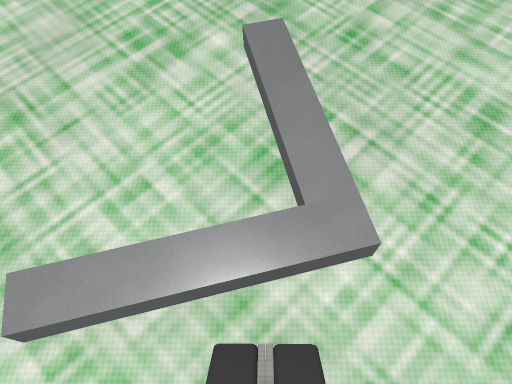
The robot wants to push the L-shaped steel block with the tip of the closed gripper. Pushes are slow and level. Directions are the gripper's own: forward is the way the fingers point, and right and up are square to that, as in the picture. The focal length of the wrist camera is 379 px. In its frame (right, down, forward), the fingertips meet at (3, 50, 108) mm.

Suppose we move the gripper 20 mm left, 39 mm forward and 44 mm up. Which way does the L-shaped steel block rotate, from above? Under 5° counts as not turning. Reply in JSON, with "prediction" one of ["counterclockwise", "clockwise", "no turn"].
{"prediction": "clockwise"}

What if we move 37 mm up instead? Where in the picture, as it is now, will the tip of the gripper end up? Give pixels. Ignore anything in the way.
(265, 245)

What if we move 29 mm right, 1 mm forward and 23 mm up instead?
(373, 293)
